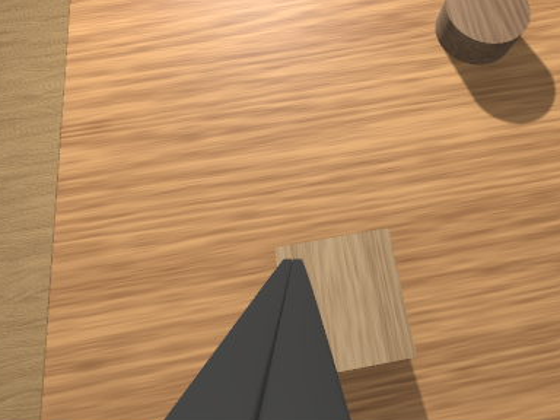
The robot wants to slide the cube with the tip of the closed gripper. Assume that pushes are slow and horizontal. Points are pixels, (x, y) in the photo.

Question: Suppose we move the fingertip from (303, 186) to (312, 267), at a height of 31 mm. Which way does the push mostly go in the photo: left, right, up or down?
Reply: down

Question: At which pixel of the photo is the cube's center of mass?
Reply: (339, 297)

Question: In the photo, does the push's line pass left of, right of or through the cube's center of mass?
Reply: Left of it

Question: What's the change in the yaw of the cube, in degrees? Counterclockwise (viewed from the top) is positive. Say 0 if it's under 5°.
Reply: 20
